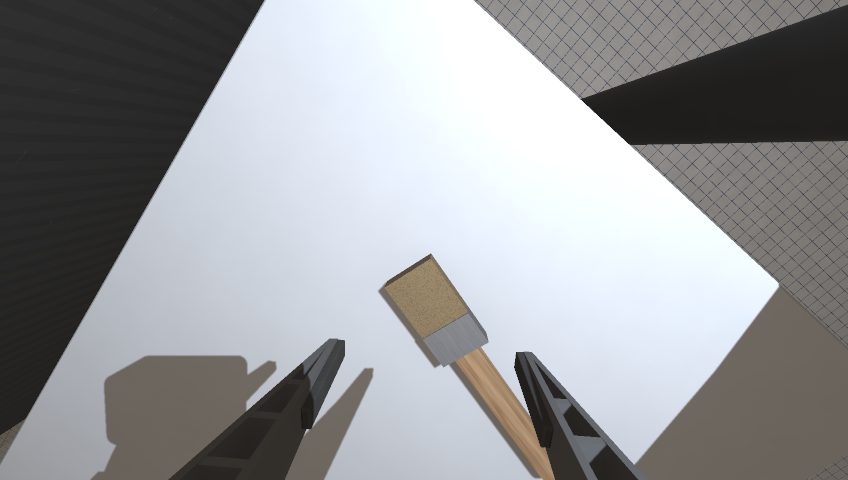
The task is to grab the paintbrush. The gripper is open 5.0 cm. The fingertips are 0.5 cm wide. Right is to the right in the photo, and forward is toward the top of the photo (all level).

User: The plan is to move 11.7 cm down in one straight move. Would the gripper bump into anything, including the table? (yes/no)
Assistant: no

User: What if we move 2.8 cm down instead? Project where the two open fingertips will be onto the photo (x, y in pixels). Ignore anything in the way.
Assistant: (365, 304) and (498, 313)

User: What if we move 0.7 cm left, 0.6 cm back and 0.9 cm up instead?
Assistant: (312, 383) and (492, 396)
